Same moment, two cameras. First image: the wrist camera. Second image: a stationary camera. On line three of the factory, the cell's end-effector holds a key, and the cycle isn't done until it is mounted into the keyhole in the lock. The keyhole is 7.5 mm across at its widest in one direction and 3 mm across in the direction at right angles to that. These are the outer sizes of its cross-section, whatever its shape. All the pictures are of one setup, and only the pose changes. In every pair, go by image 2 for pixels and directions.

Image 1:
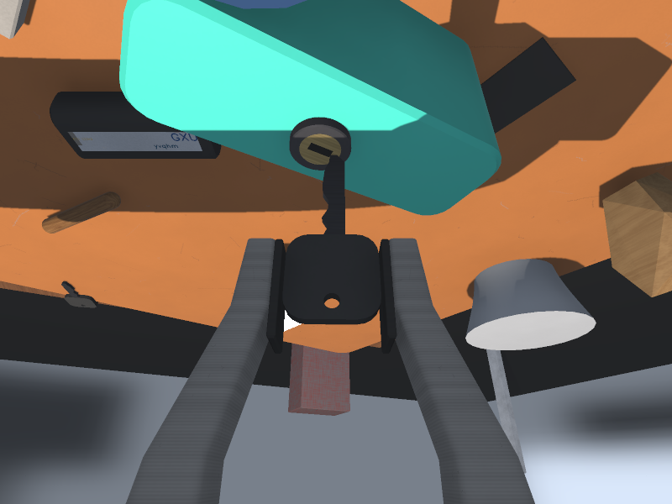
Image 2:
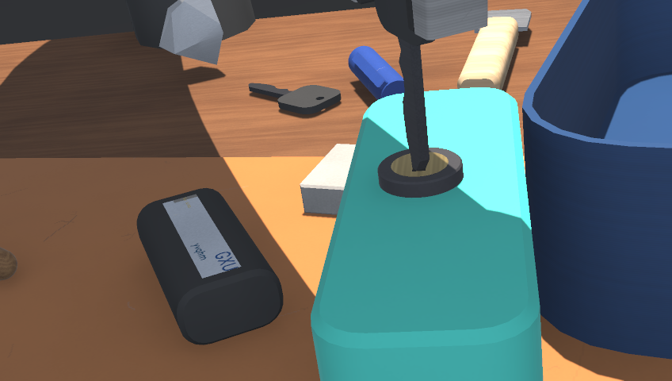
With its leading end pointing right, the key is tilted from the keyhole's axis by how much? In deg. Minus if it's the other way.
-0.7
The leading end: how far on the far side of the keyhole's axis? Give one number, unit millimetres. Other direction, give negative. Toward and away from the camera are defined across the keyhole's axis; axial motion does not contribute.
-4.5
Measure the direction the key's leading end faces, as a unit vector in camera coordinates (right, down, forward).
[0.11, 0.90, 0.43]

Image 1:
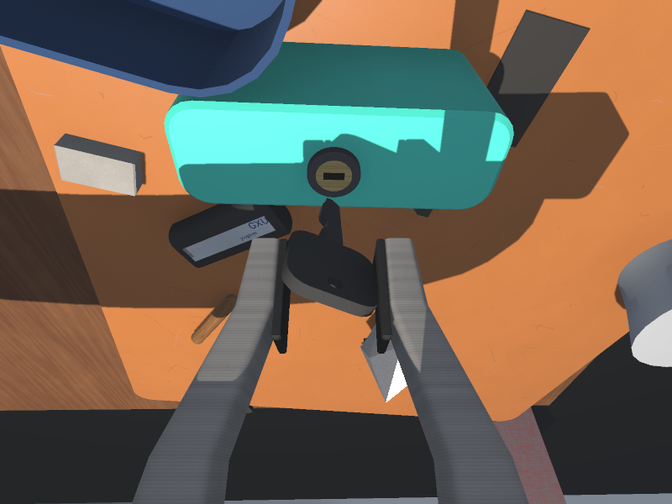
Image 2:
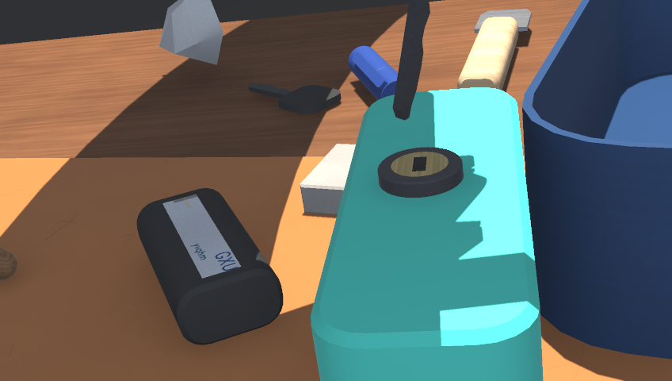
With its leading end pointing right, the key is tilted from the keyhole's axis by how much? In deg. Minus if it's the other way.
-14.1
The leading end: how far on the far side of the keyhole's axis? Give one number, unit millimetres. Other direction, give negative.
2.2
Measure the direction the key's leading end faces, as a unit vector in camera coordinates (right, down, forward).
[-0.12, 0.88, 0.47]

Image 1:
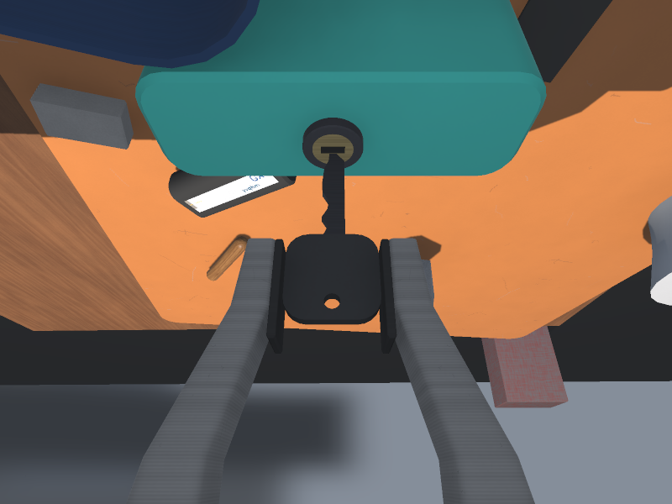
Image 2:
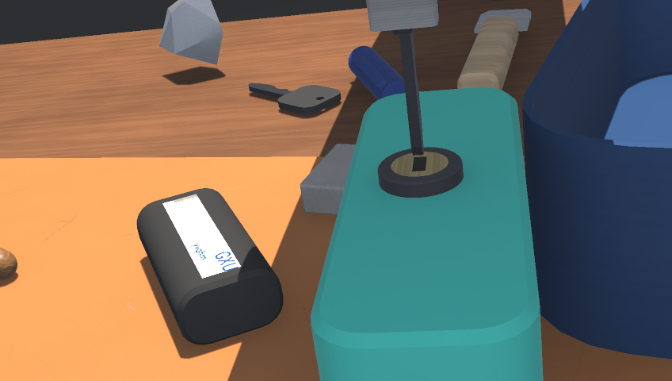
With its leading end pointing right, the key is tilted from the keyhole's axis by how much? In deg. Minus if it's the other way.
0.0
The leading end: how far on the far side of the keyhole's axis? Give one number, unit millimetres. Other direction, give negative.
0.0
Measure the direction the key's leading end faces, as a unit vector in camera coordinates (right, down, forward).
[0.13, 0.89, 0.43]

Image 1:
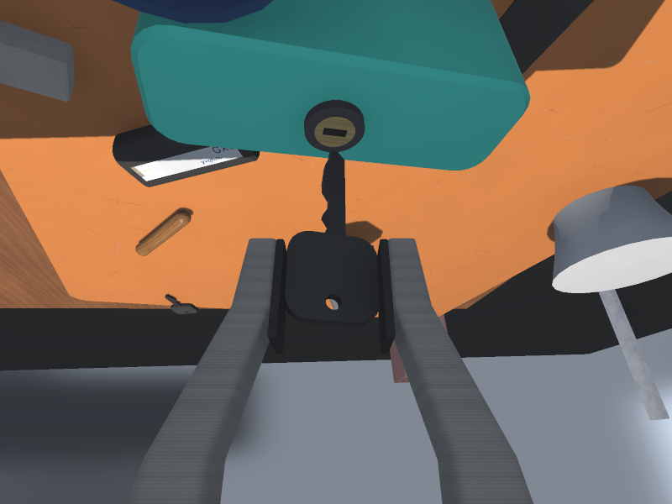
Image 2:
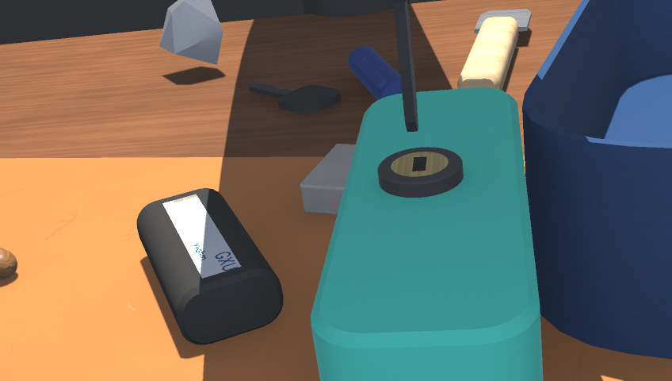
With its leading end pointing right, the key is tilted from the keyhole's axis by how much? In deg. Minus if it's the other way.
-0.5
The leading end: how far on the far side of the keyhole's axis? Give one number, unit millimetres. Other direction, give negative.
1.1
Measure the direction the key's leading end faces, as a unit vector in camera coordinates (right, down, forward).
[0.12, 0.92, 0.37]

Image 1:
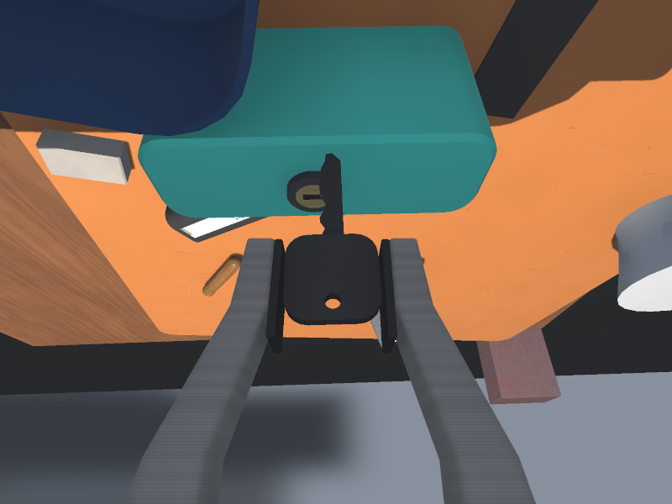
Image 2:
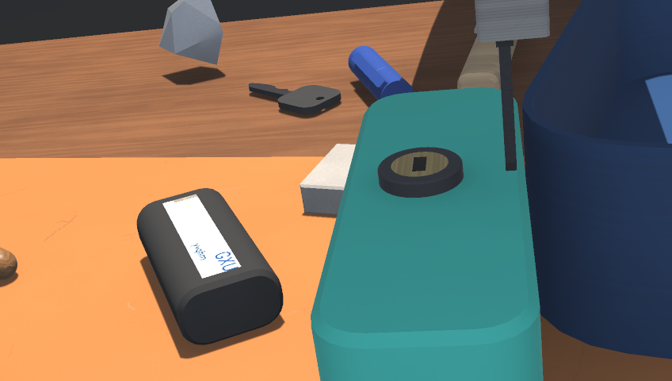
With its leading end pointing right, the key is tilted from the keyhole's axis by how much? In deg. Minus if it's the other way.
0.0
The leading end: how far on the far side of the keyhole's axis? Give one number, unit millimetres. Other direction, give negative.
-6.5
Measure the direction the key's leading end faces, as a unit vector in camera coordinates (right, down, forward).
[0.13, 0.89, 0.43]
